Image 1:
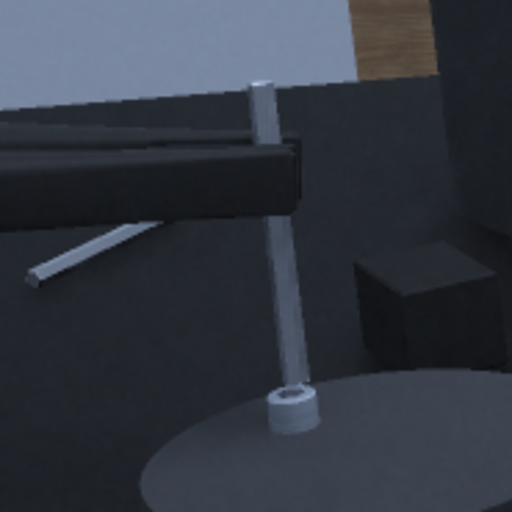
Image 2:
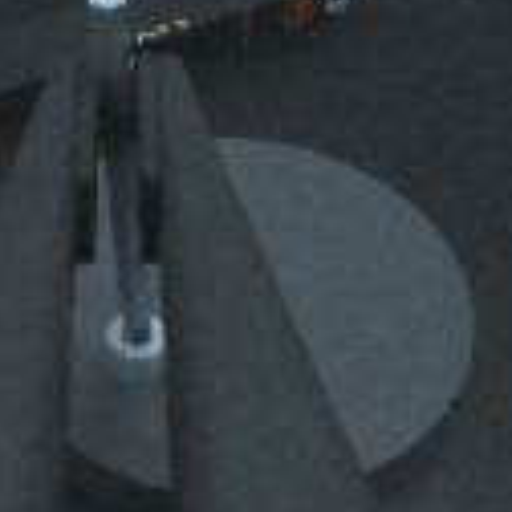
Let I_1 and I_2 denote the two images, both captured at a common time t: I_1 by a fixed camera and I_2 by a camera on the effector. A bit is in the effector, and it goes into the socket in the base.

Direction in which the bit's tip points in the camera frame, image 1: [0.12, 0.99, -0.01]
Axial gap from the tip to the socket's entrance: 1.9 mm
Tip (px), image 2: (137, 319)
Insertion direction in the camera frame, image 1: [0.12, 0.99, 0.07]
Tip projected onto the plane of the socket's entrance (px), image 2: (137, 327)
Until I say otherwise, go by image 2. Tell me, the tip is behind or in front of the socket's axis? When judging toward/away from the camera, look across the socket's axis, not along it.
Behind
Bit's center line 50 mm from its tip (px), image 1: (265, 123)
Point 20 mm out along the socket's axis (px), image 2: (139, 242)
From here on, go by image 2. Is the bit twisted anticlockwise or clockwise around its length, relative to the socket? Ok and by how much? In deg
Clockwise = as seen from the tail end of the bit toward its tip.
Can't tell exactly from this view: somewhere between 12° clockwise and 17° anticlockwise. I'd look again from closer, or from another side.
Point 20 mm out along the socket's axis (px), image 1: (277, 291)
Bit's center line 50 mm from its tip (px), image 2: (112, 51)
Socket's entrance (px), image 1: (290, 393)
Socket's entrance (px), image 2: (137, 334)
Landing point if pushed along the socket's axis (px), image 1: (297, 392)
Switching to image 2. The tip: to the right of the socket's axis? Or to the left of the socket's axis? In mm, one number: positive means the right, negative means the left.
-0.1
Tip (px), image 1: (296, 382)
